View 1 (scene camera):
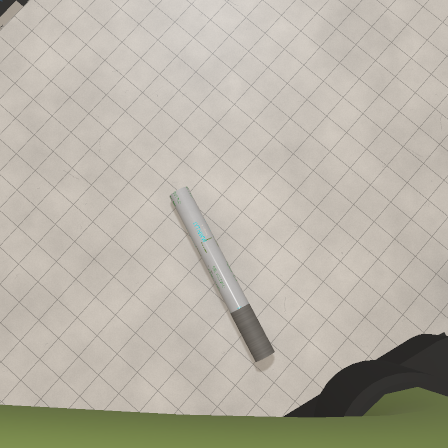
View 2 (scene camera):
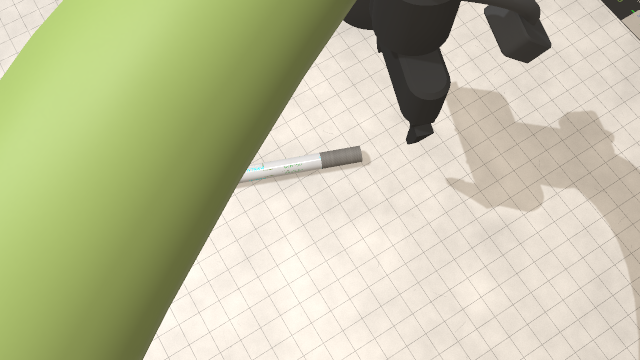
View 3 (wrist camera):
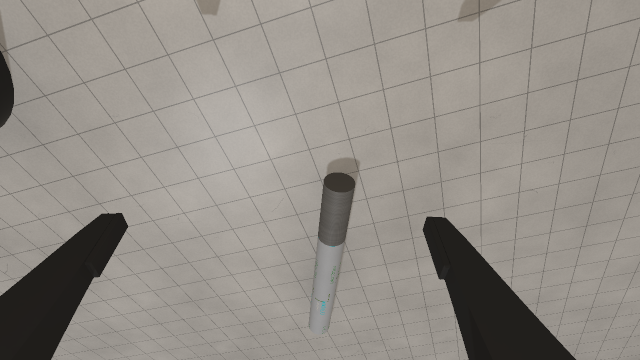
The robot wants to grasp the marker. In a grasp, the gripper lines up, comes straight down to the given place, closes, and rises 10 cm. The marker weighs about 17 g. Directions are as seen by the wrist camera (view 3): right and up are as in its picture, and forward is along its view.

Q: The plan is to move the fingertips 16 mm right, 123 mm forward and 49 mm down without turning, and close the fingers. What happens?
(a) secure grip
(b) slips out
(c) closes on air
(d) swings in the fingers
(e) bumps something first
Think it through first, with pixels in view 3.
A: Open fingertips: [256, 272] and [392, 273]
Their height above the table: 5 mm
Way in: clear.
The fingers overlap it by 11 mm from their tips.
Width at the pads: 15 mm
Once gripped, the pads press on it head-on.
Weight: about 17 g
Center of mass: [327, 267], 10 mm horizontally from the middle of where it's gripped
The pads can hold that.
Answer: a

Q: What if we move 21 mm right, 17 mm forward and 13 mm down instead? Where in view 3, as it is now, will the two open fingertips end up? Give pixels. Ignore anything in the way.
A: [212, 249] and [468, 252]

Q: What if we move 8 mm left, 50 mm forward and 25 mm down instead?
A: [171, 262] and [373, 263]

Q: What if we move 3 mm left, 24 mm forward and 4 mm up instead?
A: [154, 199] and [396, 202]

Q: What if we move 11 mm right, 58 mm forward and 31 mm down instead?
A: [218, 270] and [409, 272]

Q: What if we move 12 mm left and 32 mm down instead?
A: [84, 325] and [383, 326]

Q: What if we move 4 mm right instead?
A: [138, 219] and [435, 222]

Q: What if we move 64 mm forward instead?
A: [200, 205] and [384, 207]

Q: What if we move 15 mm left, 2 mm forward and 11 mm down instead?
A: [80, 253] and [373, 255]
